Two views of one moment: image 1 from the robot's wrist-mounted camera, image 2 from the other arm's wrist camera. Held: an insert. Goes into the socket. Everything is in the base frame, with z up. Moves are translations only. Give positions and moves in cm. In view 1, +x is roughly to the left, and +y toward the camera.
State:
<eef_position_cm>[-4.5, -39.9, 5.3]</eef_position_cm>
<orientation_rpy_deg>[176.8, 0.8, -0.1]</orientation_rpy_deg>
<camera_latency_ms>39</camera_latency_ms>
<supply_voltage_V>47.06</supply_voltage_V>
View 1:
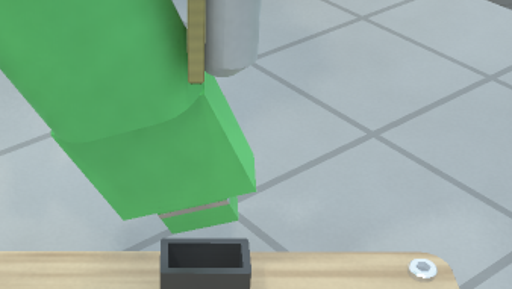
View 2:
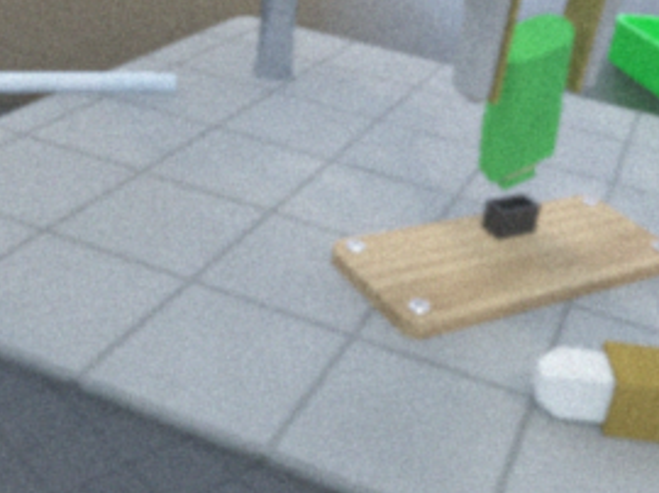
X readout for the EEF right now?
-4.5
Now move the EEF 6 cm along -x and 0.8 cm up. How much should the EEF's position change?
[-6.0, 0.0, 0.8]
